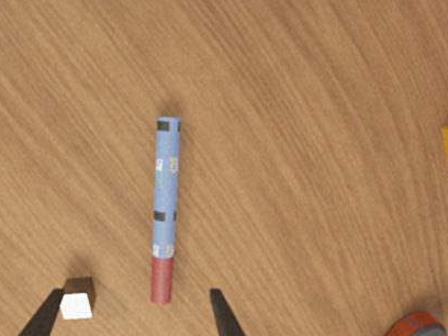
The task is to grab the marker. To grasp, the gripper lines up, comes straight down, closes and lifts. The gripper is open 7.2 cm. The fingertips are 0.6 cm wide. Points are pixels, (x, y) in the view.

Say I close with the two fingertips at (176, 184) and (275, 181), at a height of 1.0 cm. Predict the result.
A finger hits the marker on the way in.
